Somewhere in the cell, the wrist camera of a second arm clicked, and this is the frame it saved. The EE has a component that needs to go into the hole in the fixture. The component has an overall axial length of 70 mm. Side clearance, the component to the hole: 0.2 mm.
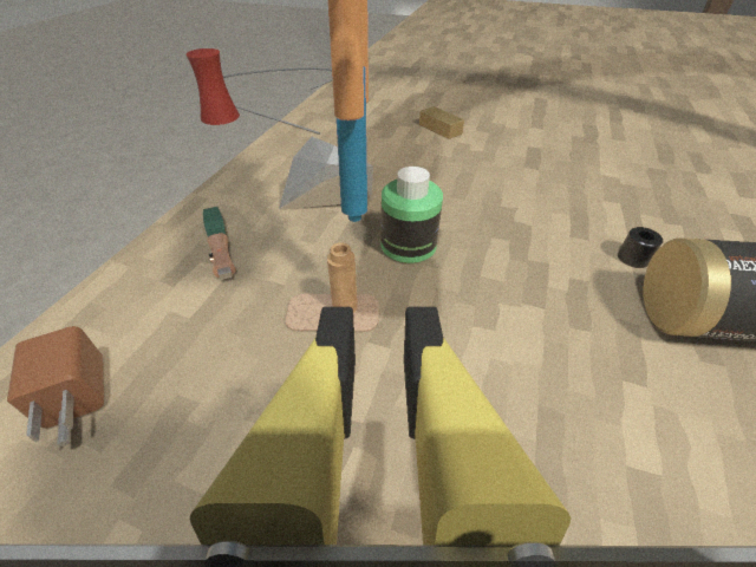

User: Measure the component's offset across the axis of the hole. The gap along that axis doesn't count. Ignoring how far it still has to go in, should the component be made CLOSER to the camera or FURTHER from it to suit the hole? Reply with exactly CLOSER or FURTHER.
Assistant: CLOSER
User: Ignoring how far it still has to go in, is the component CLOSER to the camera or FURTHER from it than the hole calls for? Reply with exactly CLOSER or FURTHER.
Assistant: FURTHER
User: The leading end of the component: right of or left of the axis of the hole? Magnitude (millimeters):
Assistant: 8.5 mm right
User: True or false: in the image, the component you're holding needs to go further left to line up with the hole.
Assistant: True
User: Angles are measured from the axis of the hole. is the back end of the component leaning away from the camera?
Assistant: yes
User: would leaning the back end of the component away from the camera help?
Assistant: no
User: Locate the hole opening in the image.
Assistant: (340, 248)
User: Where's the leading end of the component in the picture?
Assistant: (354, 219)
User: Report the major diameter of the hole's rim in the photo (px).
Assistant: 13
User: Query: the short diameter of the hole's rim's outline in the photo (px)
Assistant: 9
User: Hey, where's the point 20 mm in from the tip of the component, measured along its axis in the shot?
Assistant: (353, 181)
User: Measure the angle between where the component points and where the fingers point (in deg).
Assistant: 0
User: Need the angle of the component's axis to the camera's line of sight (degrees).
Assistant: 63
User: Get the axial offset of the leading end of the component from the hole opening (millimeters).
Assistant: 15.3
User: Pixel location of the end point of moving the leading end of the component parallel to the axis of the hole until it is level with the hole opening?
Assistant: (355, 242)
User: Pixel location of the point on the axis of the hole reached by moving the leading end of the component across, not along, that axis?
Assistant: (338, 225)
